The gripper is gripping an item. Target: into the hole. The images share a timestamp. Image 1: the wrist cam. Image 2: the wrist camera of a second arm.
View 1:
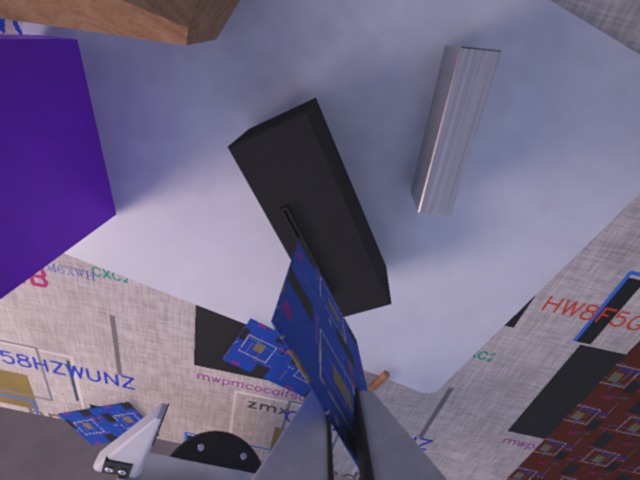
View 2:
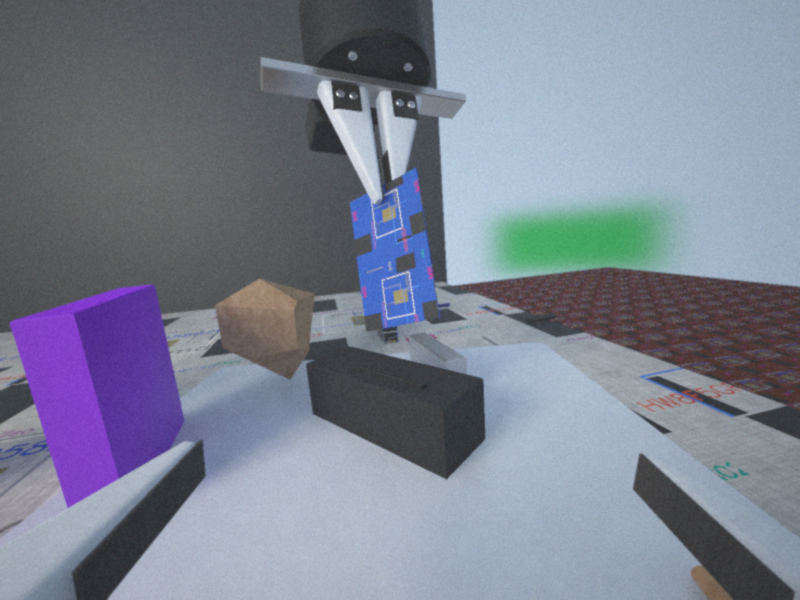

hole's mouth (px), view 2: (384, 372)
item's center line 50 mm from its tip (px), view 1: (332, 345)
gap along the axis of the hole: 27 mm
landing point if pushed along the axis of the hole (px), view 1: (331, 258)
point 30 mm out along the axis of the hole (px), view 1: (300, 292)
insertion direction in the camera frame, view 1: [0.09, -0.50, 0.86]
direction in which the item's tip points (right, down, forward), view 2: [0.14, 0.98, -0.14]
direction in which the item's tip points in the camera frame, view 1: [0.00, -0.19, 0.98]
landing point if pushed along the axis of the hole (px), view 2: (403, 368)

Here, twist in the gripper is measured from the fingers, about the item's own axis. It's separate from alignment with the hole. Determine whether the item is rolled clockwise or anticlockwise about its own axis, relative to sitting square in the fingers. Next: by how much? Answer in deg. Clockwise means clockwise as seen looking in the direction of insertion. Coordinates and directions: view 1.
anticlockwise, 30°
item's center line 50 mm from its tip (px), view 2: (388, 242)

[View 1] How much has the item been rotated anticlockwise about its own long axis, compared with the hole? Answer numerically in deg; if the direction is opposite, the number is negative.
5

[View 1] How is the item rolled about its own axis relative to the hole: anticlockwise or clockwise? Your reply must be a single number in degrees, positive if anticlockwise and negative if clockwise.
5
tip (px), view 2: (400, 325)
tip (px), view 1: (328, 290)

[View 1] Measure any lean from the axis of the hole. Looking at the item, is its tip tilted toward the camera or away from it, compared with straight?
away

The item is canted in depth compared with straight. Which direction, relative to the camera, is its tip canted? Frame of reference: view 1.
Away from the camera
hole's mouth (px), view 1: (308, 255)

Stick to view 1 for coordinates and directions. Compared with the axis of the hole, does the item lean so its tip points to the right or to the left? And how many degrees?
left, 2°

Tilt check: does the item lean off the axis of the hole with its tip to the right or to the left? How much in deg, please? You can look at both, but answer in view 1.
left, 2°
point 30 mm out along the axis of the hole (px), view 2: (380, 323)
